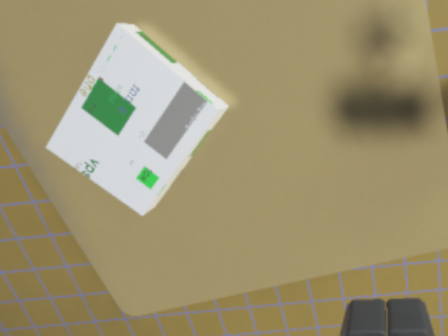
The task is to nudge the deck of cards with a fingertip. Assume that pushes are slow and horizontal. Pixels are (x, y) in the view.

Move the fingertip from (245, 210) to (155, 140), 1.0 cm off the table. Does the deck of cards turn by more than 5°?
No
